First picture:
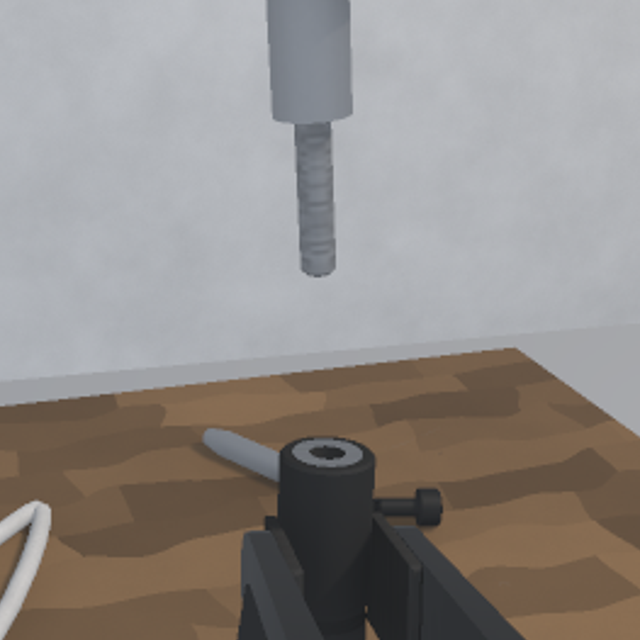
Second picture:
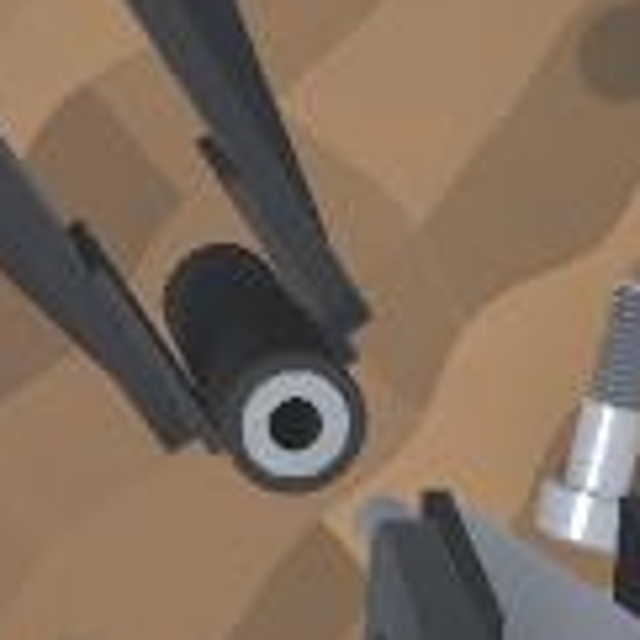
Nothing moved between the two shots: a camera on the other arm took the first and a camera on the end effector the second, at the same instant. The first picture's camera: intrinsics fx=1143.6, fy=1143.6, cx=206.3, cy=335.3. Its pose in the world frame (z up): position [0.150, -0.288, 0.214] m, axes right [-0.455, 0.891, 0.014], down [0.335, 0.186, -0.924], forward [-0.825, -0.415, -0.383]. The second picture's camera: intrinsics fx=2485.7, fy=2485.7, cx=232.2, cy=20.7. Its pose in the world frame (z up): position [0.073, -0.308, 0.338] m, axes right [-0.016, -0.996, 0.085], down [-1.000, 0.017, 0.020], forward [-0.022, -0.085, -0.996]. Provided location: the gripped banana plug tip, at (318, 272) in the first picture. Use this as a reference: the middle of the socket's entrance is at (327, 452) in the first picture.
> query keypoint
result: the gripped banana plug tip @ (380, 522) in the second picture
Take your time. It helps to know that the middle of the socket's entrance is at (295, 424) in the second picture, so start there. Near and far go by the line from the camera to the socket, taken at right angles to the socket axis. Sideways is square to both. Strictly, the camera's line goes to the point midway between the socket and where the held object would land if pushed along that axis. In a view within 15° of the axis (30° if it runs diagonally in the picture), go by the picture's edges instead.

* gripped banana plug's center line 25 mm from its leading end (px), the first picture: (309, 48)
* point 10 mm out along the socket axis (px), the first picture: (331, 371)
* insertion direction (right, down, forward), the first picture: [-0.01, 0.96, 0.29]
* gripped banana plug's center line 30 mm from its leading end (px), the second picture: (498, 617)
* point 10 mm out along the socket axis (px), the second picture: (317, 461)
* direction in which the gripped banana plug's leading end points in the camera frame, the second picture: [-0.16, 0.02, 0.99]
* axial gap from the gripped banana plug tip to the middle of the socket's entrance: 21.1 mm
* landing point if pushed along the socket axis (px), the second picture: (326, 437)
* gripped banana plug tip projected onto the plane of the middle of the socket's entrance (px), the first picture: (311, 445)

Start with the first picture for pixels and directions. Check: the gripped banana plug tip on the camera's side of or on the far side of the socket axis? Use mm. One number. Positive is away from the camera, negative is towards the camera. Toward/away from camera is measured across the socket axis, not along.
1.9

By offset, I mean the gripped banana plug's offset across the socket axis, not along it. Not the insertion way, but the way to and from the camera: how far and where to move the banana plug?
1.9 mm closer to the camera

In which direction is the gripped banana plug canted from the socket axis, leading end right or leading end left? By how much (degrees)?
right, 4°

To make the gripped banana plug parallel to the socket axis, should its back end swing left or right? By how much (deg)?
right, 4°

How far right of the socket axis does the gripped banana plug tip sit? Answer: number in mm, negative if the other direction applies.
-1.9

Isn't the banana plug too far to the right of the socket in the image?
No

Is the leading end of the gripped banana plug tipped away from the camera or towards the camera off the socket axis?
away

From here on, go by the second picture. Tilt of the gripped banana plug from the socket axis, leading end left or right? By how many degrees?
left, 5°
